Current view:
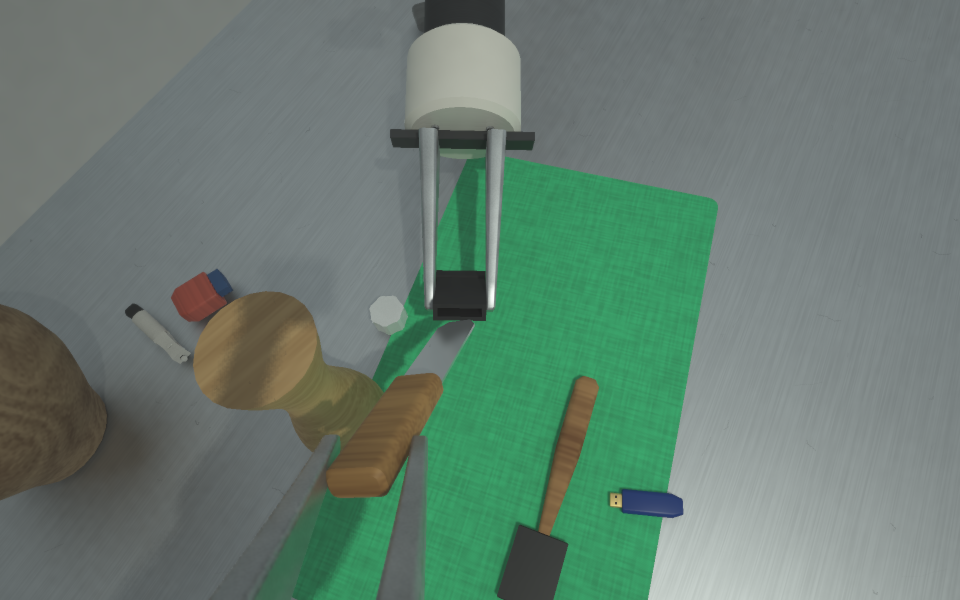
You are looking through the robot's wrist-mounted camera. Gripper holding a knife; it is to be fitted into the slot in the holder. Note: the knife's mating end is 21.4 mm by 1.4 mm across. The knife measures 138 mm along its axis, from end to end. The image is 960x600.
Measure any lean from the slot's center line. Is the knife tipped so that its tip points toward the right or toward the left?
Its tip points toward the right.
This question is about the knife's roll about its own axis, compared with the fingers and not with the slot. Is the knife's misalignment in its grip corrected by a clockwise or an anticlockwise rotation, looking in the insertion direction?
Clockwise
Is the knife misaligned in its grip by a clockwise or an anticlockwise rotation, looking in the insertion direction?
Anticlockwise
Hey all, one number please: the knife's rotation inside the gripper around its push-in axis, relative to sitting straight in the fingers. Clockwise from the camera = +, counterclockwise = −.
-14°
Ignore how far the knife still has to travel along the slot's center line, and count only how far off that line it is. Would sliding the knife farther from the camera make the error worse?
Yes
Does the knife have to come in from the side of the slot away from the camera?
Yes
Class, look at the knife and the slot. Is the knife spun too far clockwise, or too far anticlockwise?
anticlockwise
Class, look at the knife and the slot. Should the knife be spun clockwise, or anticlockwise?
clockwise
